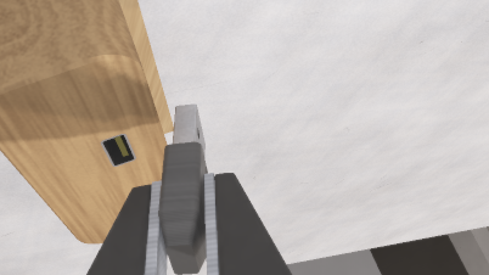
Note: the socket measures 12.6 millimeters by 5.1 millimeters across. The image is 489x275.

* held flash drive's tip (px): (190, 125)
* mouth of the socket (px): (119, 150)
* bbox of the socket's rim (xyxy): [102, 134, 134, 165]
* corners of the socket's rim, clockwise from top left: (102, 141), (123, 134), (134, 159), (114, 165)
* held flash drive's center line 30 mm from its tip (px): (184, 237)
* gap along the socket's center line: 6.4 mm
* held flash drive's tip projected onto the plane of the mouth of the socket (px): (181, 101)
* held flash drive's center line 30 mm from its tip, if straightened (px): (238, 251)

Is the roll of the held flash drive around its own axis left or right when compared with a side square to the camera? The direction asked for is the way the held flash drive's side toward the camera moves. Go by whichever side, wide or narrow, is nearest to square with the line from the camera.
left

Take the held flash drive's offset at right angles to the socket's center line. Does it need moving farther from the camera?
Yes.

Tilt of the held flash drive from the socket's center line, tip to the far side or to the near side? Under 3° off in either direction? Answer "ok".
far side

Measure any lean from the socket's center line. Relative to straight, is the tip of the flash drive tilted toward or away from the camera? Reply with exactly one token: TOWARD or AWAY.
AWAY

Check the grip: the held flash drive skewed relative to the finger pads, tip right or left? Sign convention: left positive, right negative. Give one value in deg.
-5

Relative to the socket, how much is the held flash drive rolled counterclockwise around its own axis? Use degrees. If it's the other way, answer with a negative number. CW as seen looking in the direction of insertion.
1
